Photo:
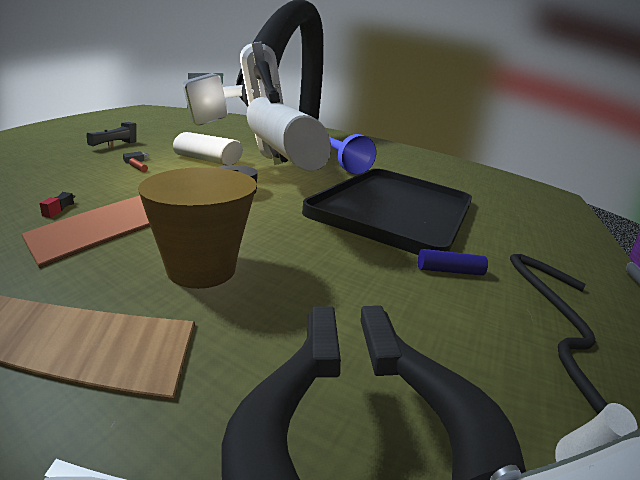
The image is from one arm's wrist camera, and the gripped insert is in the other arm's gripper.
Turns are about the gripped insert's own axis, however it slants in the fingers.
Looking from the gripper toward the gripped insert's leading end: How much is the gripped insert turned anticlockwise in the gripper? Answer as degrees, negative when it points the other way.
-22
